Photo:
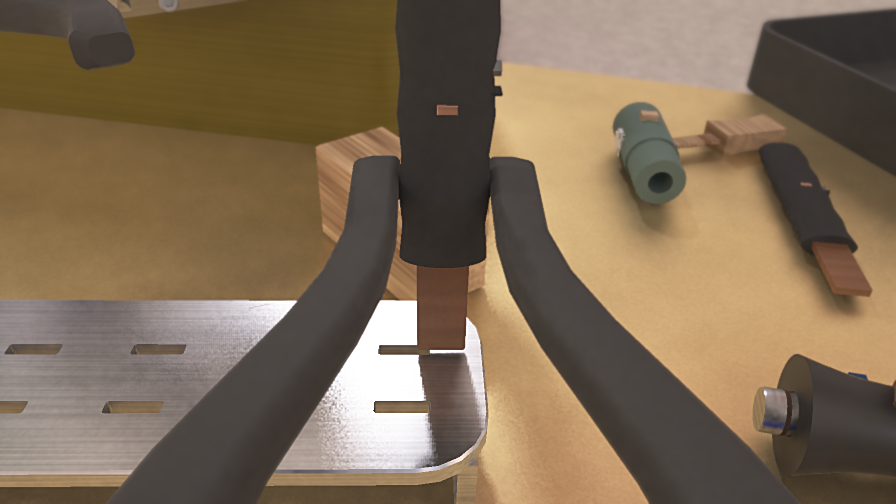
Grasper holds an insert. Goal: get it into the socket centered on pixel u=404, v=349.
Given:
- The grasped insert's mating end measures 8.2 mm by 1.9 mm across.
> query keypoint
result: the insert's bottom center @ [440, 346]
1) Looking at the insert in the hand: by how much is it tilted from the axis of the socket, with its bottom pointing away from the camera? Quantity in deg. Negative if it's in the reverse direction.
0

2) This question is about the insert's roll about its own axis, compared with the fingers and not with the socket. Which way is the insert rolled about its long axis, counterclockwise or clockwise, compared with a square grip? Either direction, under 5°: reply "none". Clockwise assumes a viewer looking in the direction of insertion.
none

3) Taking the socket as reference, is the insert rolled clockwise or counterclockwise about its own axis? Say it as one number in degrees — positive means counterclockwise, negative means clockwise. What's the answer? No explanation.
0
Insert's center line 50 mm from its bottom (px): [447, 62]
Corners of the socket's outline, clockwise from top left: [378, 344], [429, 344], [430, 354], [377, 354]
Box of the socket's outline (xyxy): [377, 344, 430, 354]
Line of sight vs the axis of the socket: 48°
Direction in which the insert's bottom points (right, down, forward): [-0.02, 0.82, 0.57]
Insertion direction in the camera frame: [-0.02, 0.82, 0.57]
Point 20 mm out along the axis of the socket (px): [402, 254]
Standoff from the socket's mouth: 1.1 mm
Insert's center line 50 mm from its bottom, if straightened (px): [447, 62]
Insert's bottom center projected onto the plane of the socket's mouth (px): [440, 351]
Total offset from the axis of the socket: 6.3 mm
